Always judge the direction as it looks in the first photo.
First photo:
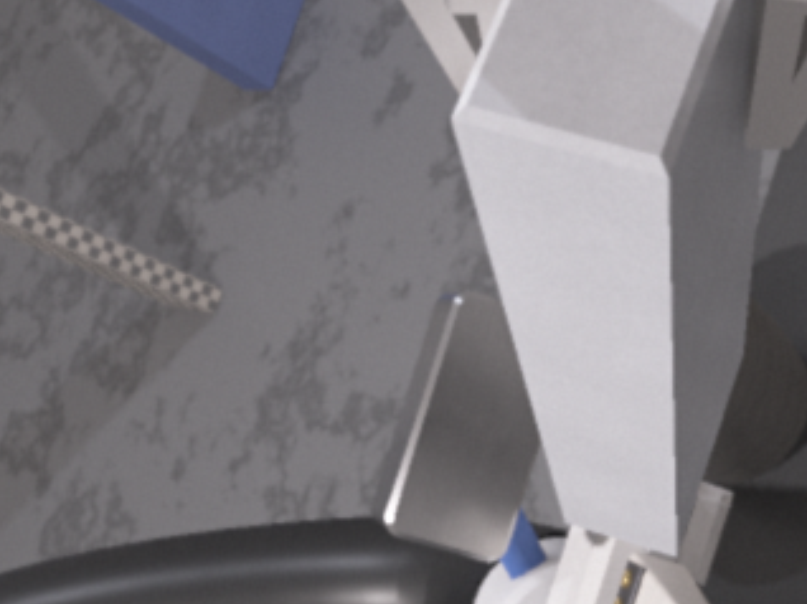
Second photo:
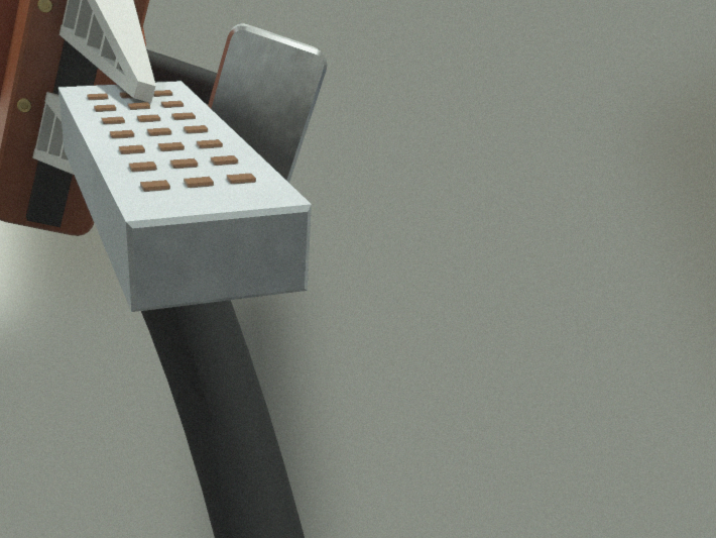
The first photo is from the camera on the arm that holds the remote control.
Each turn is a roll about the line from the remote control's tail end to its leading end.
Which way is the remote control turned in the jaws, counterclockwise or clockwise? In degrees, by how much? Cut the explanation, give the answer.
18 deg clockwise
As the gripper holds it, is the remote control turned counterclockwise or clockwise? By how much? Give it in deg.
18 deg clockwise
